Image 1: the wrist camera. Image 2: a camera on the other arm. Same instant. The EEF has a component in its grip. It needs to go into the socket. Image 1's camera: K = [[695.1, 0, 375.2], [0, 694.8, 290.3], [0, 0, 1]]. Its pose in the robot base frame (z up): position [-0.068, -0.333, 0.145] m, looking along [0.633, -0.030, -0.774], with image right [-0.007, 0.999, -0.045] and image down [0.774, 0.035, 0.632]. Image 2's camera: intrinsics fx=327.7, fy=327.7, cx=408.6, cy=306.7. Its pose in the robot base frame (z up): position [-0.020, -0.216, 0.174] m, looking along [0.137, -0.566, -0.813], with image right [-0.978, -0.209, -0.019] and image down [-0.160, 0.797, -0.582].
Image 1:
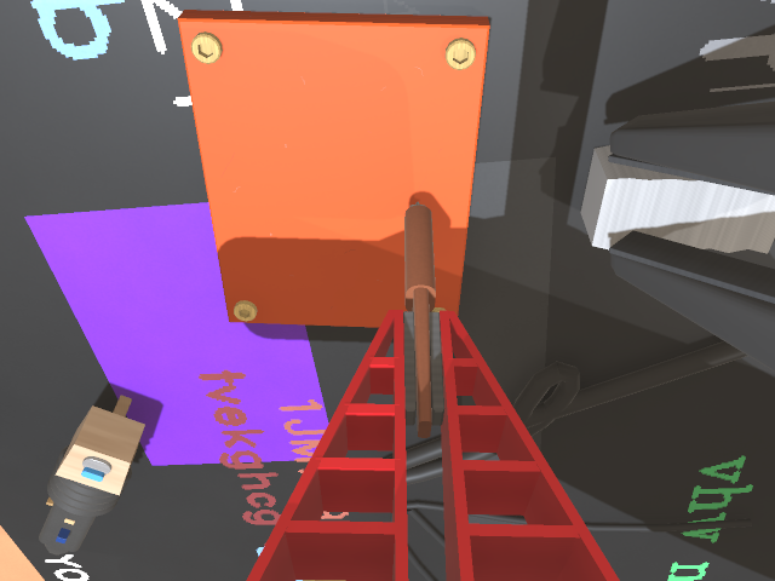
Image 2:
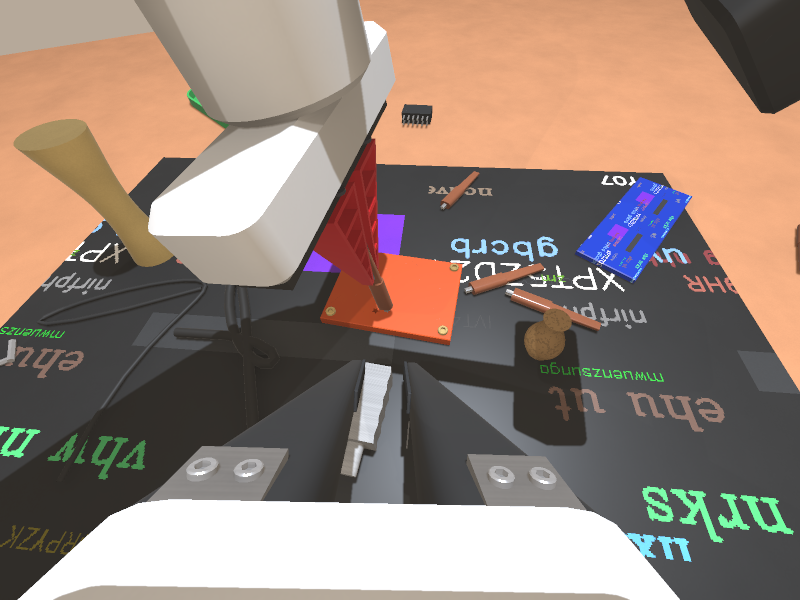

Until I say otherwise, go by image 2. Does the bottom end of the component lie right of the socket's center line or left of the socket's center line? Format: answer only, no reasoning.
right
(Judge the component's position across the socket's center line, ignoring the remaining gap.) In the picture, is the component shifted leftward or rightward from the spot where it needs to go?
It's shifted rightward.
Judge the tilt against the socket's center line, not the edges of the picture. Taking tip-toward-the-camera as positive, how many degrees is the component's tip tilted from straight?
2.0 degrees
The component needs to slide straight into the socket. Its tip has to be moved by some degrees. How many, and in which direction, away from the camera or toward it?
2.0 degrees, away from the camera.
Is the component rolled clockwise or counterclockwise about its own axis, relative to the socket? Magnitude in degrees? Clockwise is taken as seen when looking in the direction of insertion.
0.0°
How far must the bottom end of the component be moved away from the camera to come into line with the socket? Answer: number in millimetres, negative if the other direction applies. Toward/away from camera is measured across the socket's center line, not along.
2.4
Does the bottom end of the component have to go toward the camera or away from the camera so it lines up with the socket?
away
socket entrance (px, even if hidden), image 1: (418, 230)
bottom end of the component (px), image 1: (417, 207)
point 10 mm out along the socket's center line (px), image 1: (418, 254)
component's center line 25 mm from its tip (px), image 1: (419, 285)
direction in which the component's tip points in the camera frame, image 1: [0.02, -0.75, 0.66]
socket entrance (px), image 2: (375, 310)
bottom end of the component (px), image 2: (387, 310)
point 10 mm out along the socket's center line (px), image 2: (373, 301)
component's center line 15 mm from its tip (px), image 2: (381, 296)
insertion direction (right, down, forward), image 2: [0.02, 0.58, 0.81]
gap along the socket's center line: 1.6 mm
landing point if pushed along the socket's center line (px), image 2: (387, 311)
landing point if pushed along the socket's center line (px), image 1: (417, 203)
